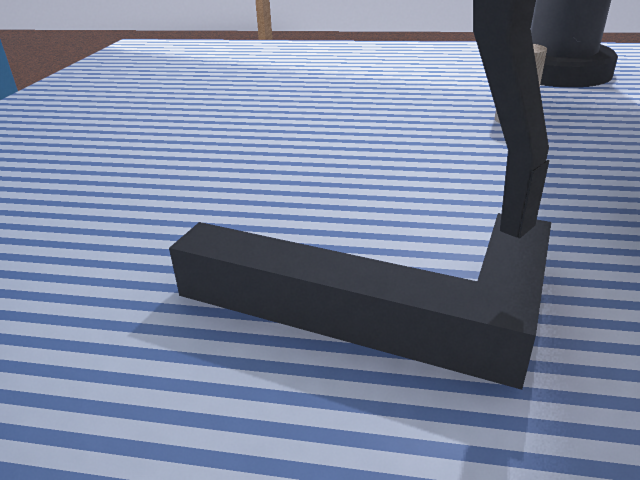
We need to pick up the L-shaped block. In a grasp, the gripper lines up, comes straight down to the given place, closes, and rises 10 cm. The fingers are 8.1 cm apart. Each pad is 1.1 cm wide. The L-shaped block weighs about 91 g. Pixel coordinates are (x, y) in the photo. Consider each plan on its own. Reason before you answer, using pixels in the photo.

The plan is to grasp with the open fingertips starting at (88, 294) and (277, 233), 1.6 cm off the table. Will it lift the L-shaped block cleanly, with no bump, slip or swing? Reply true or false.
Way in: clear.
The fingers overlap it by 0.9 cm from their tips.
They meet a corner or a slope.
That's too steep for friction to hold.
Answer: false

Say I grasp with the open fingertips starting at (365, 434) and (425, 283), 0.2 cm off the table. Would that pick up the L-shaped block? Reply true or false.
Way in: clear.
The fingers overlap it by 2.2 cm from their tips.
Width at the pads: 2.1 cm
Once gripped, the pads press on it head-on.
Weight: about 91 g
Center of mass: (388, 289), 1.5 cm horizontally from the middle of where it's gripped
The pads can hold that.
Answer: true

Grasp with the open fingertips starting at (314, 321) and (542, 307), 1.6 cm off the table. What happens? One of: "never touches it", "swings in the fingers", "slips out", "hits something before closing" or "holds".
Way in: a finger hits the L-shaped block at (541, 281).
Answer: hits something before closing

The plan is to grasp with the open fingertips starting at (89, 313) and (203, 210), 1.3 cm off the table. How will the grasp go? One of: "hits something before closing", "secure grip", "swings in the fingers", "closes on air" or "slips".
Way in: clear.
Between the pads: nothing. They close 1.0 cm to the side of it.
Answer: closes on air
